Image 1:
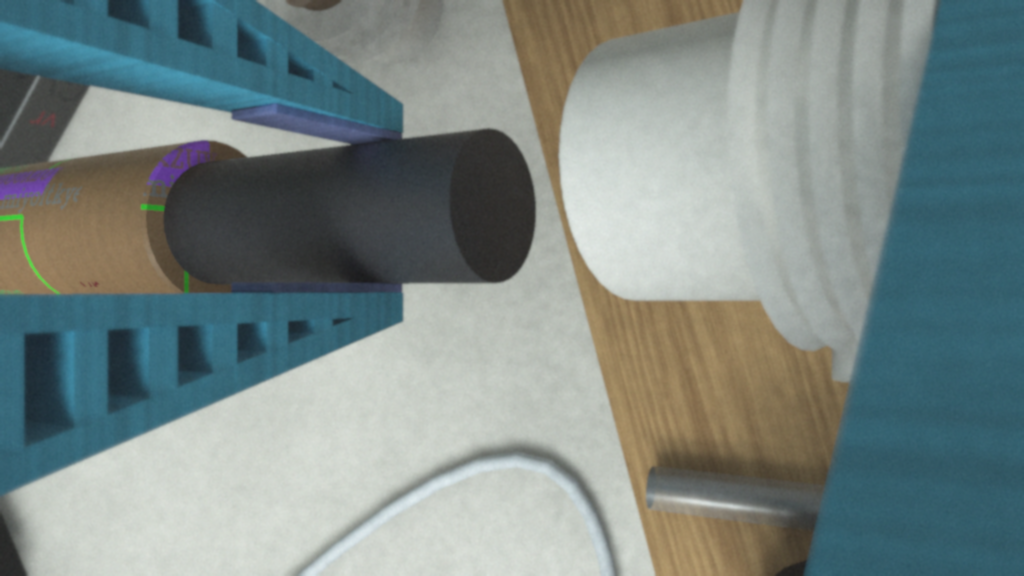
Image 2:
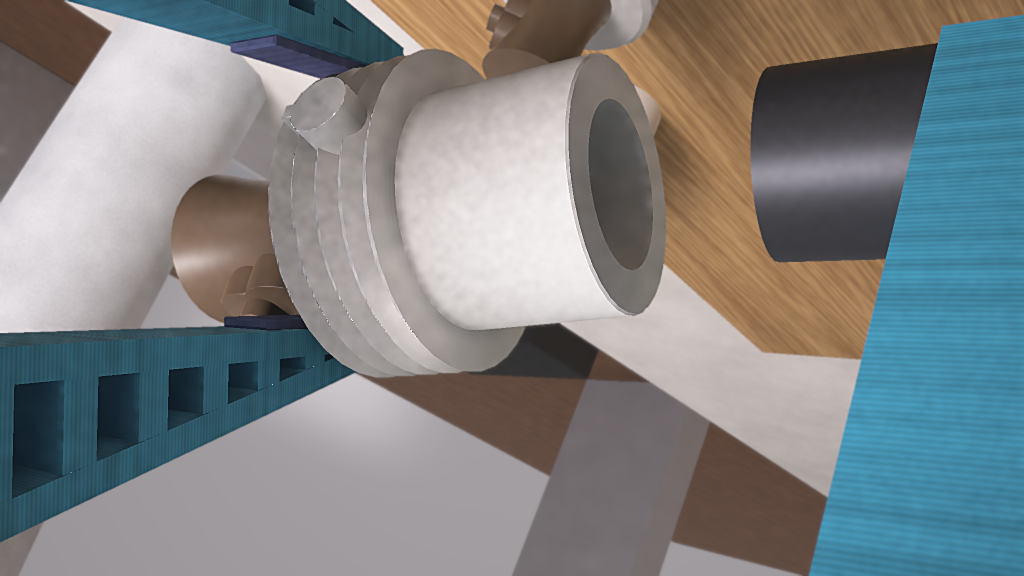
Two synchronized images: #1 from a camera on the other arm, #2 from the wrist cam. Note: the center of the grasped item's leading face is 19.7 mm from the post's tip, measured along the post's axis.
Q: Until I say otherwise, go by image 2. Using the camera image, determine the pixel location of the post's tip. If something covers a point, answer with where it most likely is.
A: [776, 165]
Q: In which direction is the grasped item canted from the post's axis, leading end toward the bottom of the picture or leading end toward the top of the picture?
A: up
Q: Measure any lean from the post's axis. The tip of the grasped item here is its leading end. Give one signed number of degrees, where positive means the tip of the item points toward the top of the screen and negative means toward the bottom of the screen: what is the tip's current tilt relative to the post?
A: 5
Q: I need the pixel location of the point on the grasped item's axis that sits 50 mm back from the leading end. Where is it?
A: [312, 236]
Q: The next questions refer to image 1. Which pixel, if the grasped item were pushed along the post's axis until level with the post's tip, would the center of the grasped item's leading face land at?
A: [502, 181]
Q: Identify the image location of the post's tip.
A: [495, 206]
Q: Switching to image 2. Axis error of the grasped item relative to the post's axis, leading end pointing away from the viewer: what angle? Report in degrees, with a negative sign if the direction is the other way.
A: 3
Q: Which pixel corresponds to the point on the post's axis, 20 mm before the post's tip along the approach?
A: [608, 179]
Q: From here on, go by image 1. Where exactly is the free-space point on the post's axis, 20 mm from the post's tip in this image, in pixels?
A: [628, 198]
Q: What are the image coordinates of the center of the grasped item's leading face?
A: [632, 171]
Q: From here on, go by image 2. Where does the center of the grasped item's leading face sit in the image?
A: [623, 184]
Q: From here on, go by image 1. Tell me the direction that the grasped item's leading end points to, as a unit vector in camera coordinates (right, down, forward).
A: [-0.79, 0.01, 0.62]
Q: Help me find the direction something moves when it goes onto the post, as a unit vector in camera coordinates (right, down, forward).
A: [-0.84, 0.00, 0.54]
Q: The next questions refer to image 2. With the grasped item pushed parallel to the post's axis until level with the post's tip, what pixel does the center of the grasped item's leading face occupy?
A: [785, 171]
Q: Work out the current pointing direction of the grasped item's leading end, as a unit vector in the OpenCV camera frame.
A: [0.88, -0.10, -0.46]
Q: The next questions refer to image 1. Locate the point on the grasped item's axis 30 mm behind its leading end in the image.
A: [880, 145]
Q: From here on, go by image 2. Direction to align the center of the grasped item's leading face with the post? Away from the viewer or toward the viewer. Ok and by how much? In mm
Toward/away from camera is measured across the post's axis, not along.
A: toward, 4 mm
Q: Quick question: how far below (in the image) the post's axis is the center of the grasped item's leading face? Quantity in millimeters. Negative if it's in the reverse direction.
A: 1
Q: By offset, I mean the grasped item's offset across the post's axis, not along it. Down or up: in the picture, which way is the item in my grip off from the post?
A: down
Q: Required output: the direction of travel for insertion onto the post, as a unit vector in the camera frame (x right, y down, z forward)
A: [0.87, -0.01, -0.50]
